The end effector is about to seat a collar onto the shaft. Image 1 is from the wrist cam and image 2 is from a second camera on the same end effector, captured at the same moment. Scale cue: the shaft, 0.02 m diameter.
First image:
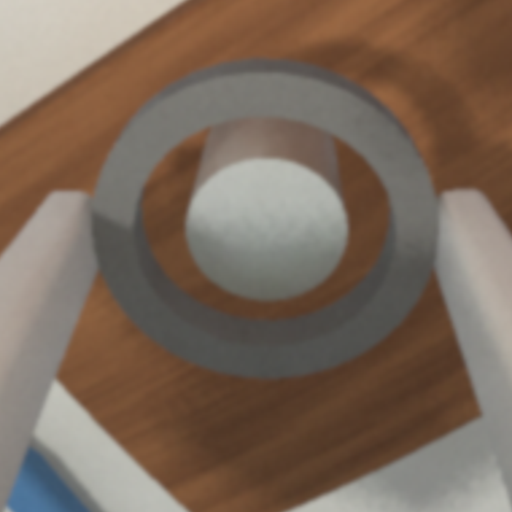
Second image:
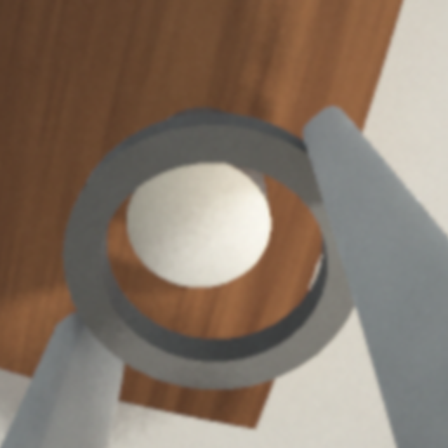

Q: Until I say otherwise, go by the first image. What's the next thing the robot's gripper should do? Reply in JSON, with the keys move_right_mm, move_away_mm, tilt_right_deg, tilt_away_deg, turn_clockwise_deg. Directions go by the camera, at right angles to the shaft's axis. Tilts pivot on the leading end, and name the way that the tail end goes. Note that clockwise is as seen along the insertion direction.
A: {"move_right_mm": 0.2, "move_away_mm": 3.4, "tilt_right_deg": 0, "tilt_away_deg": 0, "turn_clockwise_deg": 0}

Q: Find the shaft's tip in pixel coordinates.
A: x=266, y=232

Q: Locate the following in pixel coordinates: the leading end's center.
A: x=265, y=216

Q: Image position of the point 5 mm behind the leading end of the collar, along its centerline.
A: x=264, y=236

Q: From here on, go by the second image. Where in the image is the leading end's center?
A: x=214, y=249

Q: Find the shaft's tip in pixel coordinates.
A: x=198, y=225

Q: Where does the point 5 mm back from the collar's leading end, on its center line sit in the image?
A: x=213, y=266

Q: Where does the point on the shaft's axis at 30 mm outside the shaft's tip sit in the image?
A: x=188, y=347

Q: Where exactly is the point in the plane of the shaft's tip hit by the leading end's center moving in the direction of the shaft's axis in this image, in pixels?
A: x=214, y=241

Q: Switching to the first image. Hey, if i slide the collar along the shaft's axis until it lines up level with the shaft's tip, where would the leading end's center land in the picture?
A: x=266, y=207

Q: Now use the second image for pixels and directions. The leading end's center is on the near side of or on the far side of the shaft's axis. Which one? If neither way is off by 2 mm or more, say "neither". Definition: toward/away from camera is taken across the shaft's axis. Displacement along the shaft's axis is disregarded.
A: far side

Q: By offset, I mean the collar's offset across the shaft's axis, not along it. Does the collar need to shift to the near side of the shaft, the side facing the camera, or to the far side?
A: near

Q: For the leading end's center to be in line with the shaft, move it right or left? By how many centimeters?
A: left, 0.2 cm

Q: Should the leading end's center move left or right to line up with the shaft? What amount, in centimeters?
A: left, 0.2 cm
